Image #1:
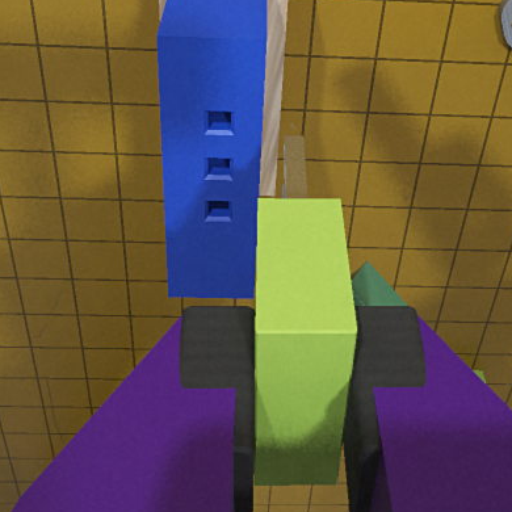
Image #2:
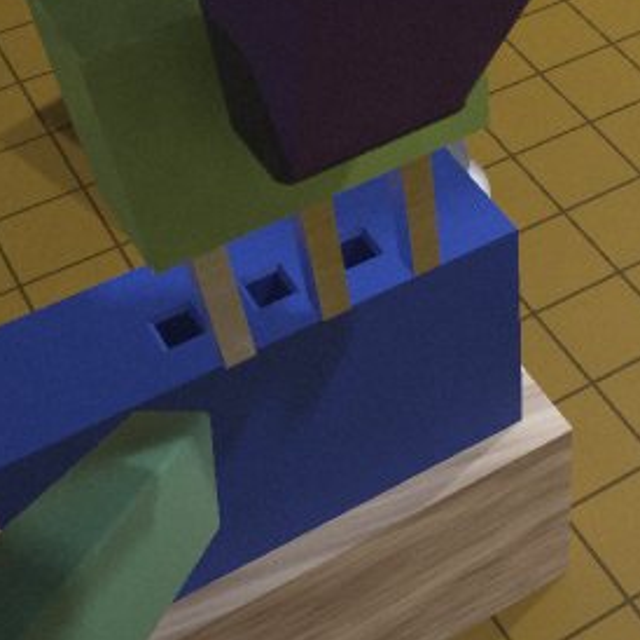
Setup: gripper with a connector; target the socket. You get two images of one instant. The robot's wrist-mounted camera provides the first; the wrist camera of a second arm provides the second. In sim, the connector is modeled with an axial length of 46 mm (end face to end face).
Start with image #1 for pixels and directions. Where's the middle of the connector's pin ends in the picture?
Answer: [291, 191]
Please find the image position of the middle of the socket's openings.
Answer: [218, 169]
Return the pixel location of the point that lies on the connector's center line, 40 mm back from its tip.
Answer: [298, 375]
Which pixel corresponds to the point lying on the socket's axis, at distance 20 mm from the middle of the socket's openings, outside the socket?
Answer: [212, 240]
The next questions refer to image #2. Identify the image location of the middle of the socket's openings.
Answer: [267, 285]
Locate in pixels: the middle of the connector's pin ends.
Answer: [330, 305]
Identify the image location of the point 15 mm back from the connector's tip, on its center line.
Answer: [310, 210]
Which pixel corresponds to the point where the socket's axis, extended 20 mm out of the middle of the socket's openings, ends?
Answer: [236, 166]
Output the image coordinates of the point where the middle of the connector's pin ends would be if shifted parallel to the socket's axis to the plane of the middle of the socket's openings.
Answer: [340, 354]
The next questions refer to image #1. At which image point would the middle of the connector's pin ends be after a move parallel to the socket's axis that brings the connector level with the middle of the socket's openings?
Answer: [290, 161]
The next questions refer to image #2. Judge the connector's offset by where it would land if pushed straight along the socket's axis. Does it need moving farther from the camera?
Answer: Yes.
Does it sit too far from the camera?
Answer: No.
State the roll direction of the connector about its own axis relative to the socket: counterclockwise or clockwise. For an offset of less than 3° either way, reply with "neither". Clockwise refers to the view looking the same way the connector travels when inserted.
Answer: neither
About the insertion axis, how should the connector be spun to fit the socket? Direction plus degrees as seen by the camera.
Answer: CW 1.6°
